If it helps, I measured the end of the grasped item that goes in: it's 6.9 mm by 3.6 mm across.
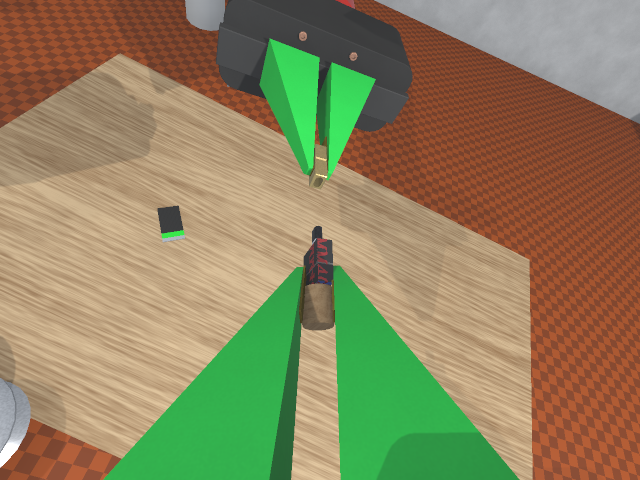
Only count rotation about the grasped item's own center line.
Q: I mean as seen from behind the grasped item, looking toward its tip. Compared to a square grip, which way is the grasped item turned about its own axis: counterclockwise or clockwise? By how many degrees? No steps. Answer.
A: Clockwise, 23°
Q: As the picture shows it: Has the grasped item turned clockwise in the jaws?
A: Yes
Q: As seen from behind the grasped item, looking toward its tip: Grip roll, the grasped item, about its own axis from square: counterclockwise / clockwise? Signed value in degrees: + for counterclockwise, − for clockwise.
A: -23
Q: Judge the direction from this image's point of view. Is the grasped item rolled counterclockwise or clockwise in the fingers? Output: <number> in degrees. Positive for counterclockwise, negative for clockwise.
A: -23
